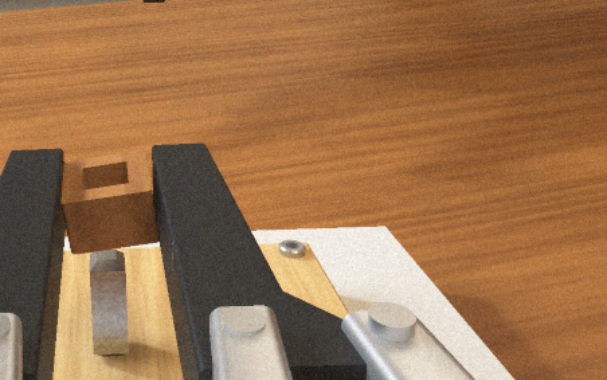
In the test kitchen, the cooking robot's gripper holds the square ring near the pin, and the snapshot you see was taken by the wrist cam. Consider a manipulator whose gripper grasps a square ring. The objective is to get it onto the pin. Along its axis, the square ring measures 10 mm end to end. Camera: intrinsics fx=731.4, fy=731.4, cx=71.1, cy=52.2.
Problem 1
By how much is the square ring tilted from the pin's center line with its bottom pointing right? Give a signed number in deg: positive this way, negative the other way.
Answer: 7.5
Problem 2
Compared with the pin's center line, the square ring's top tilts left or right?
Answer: Left
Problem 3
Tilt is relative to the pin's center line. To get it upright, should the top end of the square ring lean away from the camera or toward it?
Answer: away
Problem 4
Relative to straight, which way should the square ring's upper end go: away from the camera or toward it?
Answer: Its upper end should go away from the camera.
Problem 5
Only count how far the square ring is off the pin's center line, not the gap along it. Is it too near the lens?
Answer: Yes
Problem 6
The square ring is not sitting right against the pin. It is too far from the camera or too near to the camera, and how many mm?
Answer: Too near to the camera, by 7.0 mm.
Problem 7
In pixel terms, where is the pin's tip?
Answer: (106, 254)
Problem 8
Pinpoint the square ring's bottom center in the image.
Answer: (114, 225)
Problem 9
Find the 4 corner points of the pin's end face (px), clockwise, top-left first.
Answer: (97, 250), (116, 249), (116, 259), (97, 259)
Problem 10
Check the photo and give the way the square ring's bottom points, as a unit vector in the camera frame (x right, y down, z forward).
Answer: [0.18, 0.93, 0.31]
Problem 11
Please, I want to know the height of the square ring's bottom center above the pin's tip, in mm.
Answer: 9.6 mm
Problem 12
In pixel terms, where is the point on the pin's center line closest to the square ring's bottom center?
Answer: (105, 208)
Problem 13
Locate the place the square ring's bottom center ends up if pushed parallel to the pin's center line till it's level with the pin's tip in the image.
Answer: (116, 273)
